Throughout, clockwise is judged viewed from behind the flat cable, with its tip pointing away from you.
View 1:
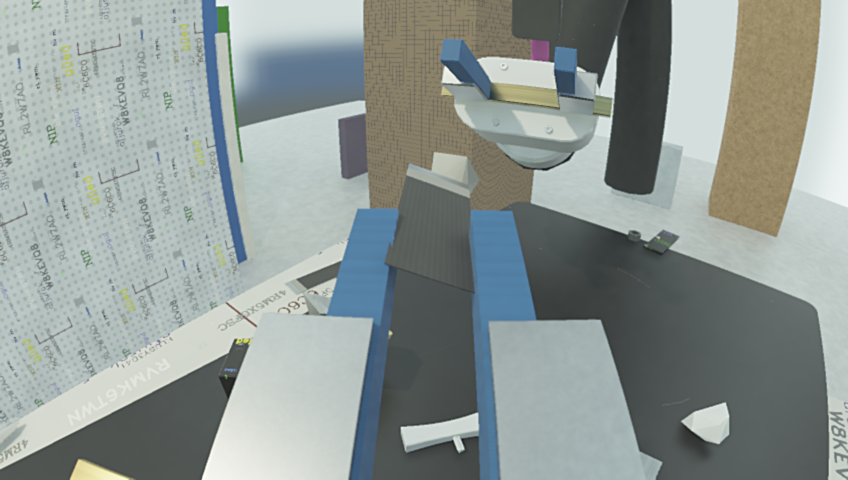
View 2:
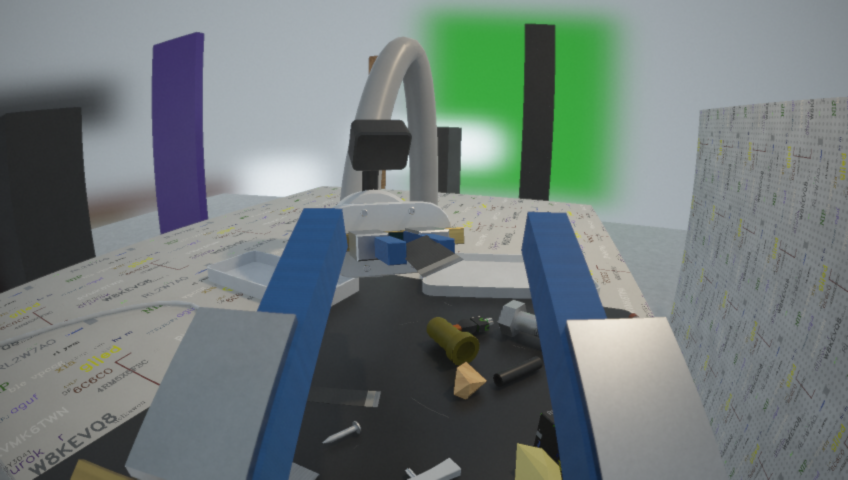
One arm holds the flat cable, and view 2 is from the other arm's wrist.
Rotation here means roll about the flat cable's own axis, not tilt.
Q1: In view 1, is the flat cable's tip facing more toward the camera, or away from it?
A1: Away
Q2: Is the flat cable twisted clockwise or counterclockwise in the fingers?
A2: Clockwise
